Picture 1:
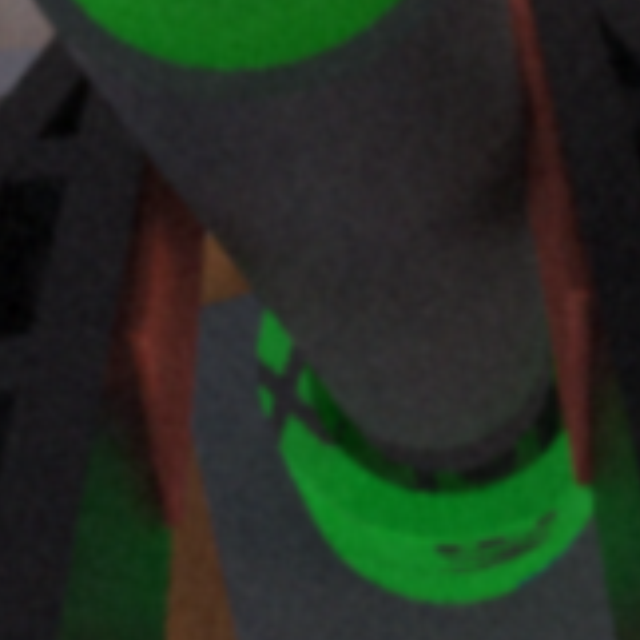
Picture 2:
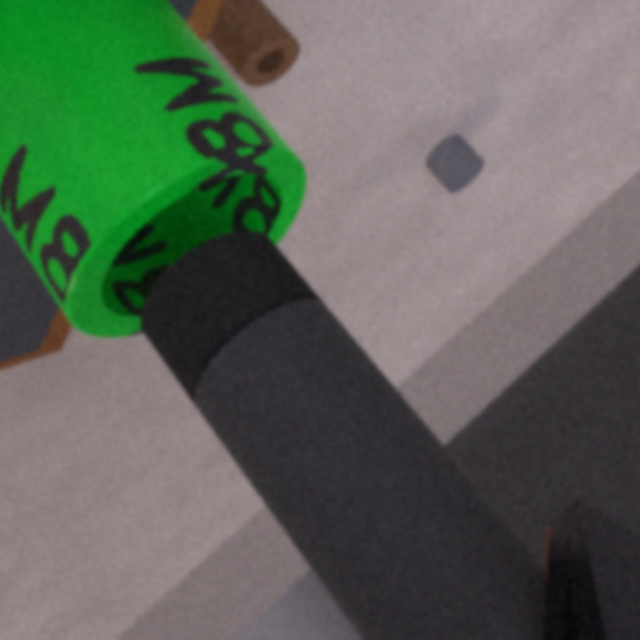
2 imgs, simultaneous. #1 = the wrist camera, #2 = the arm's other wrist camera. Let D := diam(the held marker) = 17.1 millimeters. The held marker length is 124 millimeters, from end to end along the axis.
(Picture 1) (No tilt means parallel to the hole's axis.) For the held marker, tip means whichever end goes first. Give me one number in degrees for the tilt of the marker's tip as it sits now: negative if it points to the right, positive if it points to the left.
-3°
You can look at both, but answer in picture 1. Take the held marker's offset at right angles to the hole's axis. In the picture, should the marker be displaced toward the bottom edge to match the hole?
No
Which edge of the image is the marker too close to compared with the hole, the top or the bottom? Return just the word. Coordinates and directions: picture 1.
bottom
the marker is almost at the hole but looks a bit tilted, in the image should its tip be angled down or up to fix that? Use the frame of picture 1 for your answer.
its tip should be angled down.
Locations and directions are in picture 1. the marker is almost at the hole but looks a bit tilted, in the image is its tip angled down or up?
its tip is angled up.
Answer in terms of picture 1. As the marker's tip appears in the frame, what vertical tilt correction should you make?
Tip tilted down
